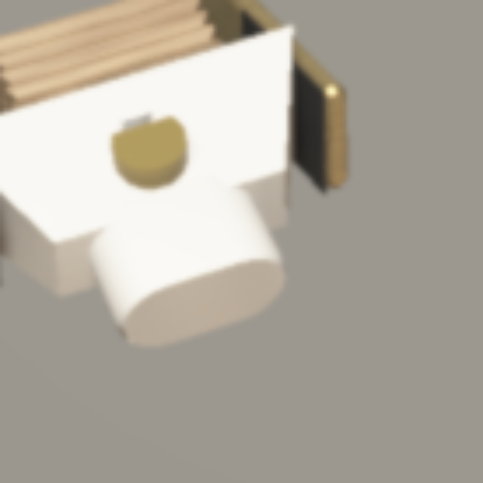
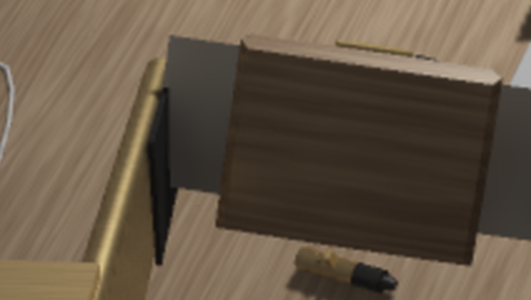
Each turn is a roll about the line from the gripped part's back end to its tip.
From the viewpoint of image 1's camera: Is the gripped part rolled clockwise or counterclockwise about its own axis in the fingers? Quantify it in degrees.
8 degrees counterclockwise
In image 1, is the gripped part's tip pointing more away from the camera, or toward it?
toward
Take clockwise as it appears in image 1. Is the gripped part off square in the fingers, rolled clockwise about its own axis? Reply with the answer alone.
no
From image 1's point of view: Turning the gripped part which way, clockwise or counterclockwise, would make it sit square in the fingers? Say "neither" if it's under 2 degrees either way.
clockwise
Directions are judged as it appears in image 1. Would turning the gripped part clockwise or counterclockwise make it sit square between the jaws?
clockwise
